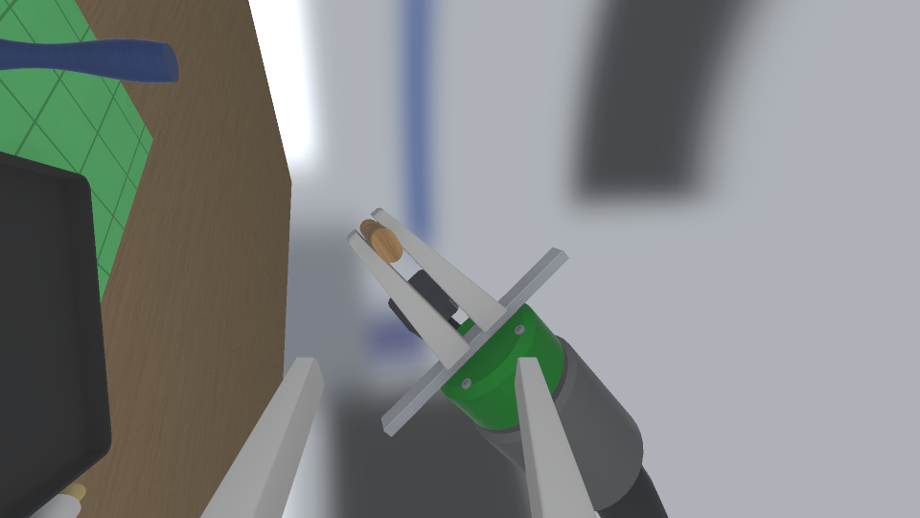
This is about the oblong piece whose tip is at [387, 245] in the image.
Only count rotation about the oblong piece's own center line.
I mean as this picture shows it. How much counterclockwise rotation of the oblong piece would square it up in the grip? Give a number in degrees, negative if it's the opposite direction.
11
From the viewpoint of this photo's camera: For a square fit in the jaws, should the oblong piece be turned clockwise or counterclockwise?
Counterclockwise
